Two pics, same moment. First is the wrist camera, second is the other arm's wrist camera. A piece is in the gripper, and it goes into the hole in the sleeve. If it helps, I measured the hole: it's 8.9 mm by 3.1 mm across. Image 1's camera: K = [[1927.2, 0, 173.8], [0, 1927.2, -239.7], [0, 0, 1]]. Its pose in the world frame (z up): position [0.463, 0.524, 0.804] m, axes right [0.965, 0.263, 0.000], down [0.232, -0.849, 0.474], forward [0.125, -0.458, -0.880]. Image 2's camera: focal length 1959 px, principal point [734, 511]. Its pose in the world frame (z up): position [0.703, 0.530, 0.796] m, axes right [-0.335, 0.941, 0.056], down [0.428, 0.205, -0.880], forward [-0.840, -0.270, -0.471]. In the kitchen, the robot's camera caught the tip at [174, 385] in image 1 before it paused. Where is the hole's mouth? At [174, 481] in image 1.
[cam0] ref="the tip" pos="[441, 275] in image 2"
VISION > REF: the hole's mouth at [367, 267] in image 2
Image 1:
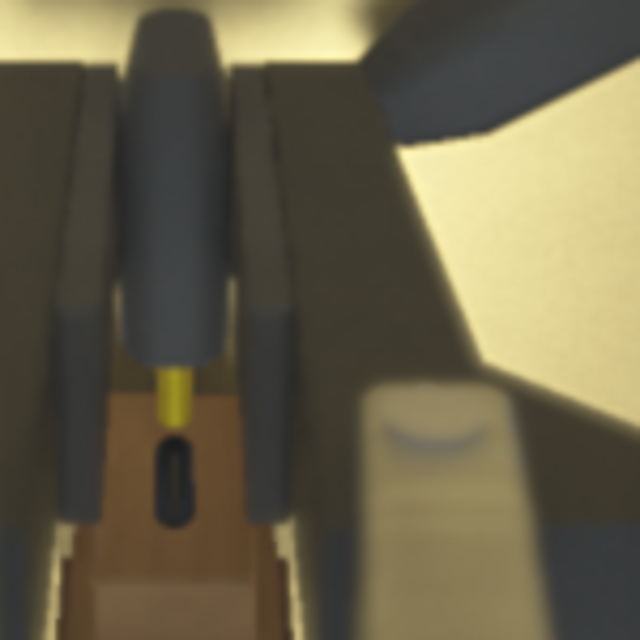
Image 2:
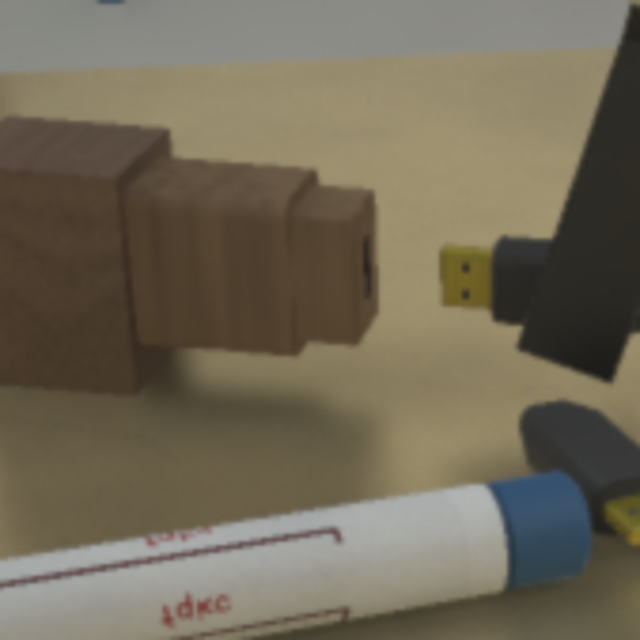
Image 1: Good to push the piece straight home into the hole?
Yes. It's lined up and straight, so guide it straight in.
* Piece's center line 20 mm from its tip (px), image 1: [174, 172]
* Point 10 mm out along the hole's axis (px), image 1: [174, 384]
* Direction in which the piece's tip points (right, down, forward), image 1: [0.00, 0.88, 0.47]
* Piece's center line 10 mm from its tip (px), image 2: [518, 281]
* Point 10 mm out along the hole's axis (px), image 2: [444, 274]
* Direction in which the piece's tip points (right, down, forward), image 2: [-1.00, -0.08, 0.04]
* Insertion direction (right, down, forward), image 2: [-1.00, -0.09, 0.04]
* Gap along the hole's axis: 10 mm
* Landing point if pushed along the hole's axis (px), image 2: [367, 269]
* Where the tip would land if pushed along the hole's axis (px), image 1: [174, 479]
